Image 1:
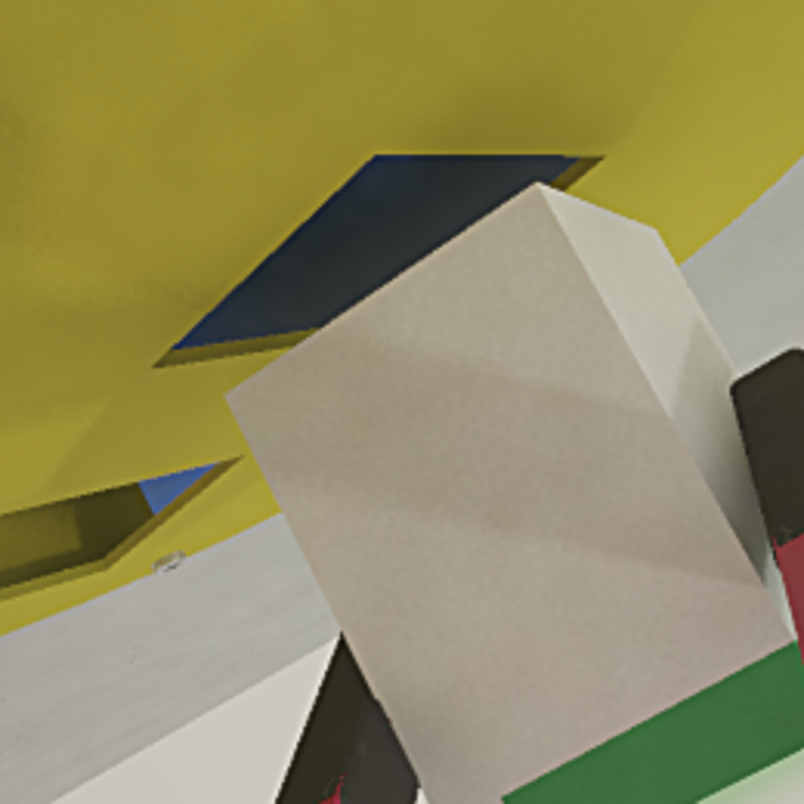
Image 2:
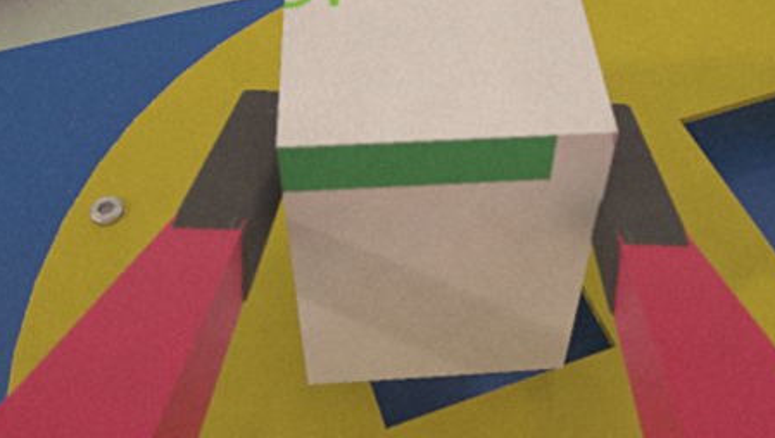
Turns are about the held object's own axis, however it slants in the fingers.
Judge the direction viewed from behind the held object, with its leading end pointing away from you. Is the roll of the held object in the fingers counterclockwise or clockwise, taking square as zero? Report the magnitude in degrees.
6 degrees counterclockwise

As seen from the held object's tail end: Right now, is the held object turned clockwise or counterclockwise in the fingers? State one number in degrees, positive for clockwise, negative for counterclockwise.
-6
